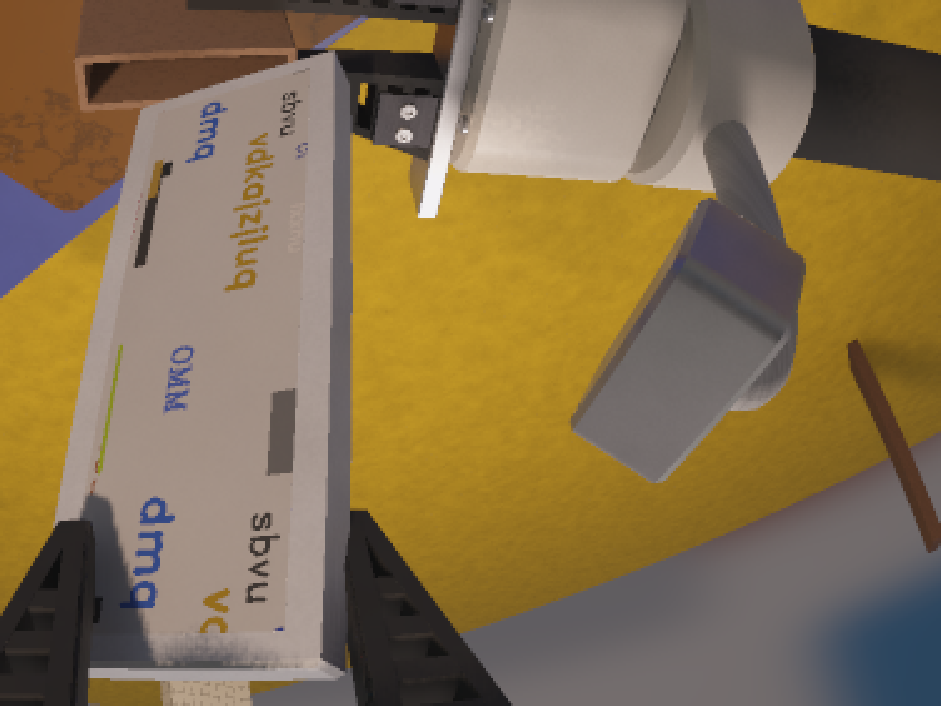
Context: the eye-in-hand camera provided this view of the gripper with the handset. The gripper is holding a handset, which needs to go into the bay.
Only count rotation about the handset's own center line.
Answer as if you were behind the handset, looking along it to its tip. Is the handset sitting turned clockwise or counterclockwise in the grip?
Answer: counterclockwise
